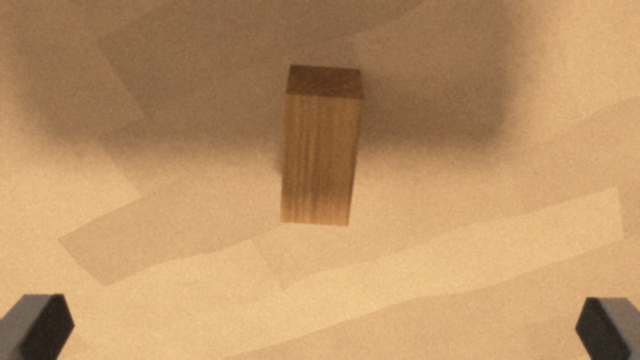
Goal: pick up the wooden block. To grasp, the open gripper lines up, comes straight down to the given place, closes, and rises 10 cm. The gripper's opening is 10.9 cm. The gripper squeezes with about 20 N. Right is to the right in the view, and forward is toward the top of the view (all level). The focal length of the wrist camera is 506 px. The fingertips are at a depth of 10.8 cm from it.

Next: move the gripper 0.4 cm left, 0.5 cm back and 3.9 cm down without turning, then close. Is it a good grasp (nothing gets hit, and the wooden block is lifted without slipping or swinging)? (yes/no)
no

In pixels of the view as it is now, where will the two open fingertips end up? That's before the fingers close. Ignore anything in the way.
[119, 220] and [502, 222]
